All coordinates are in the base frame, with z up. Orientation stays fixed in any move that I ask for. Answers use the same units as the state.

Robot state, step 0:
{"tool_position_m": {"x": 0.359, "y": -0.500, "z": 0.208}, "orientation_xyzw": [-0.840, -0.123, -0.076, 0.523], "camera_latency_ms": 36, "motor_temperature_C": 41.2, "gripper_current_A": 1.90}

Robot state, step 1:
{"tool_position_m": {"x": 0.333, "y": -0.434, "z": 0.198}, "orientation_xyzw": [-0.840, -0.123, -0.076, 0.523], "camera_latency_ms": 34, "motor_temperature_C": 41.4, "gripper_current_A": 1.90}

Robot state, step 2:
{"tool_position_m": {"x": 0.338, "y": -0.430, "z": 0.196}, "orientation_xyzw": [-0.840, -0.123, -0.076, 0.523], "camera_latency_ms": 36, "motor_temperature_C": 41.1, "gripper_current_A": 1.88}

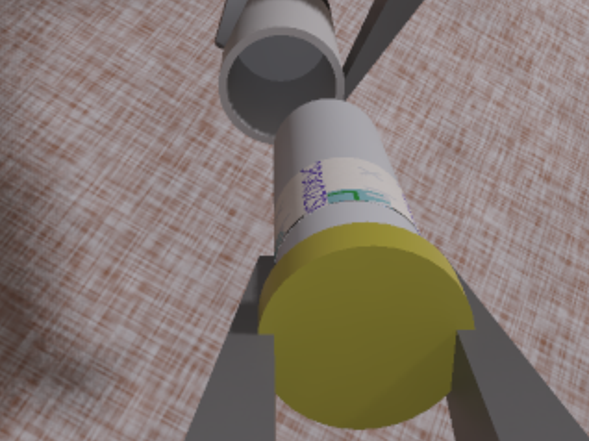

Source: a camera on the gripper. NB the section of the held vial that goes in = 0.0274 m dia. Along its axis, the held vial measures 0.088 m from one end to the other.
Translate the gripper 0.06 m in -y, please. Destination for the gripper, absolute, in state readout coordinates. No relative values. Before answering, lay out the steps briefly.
Now at {"x": 0.338, "y": -0.430, "z": 0.196}
Move by {"x": 0.000, "y": -0.060, "z": 0.000}
x: 0.338 + 0.000 = 0.338
y: -0.430 - 0.060 = -0.490
z: 0.196 + 0.000 = 0.196
=> {"x": 0.338, "y": -0.490, "z": 0.196}
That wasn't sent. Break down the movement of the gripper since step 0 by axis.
{"x": -0.021, "y": 0.070, "z": -0.012}
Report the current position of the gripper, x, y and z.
{"x": 0.338, "y": -0.430, "z": 0.196}
